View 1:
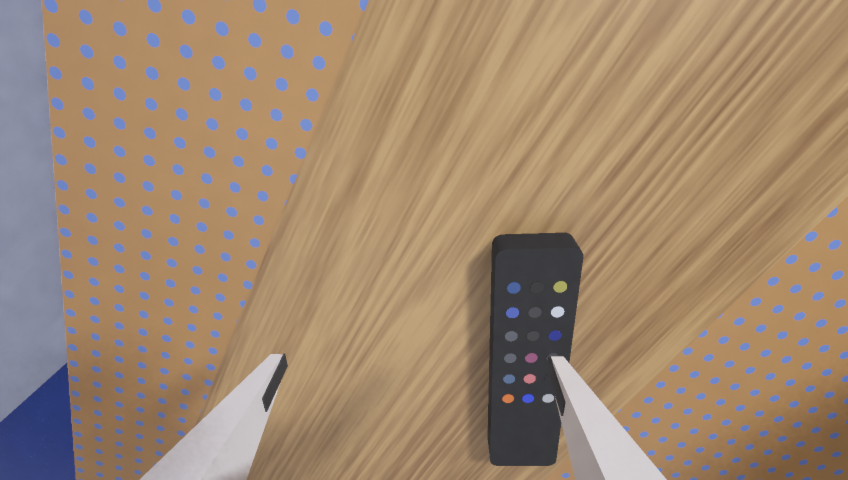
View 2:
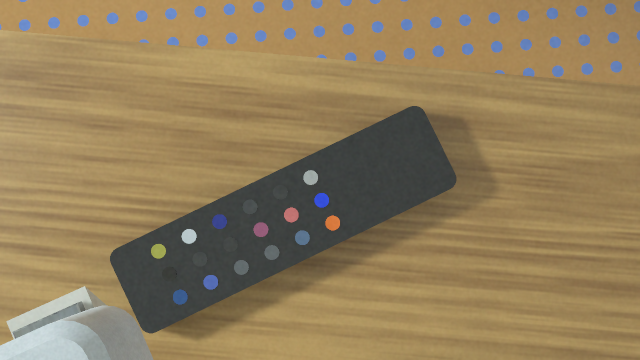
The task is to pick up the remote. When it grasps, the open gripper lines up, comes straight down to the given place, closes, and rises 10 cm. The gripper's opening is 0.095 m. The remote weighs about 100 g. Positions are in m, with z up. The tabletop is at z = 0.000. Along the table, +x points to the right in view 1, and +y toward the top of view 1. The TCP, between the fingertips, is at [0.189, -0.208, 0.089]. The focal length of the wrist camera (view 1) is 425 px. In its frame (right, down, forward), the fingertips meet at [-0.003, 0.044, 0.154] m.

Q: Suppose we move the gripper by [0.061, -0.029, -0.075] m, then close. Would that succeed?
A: Yes.

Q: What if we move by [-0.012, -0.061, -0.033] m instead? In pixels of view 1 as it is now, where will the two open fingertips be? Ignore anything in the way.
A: [302, 406] and [492, 409]

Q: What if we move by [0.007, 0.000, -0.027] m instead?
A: [323, 316] and [550, 316]
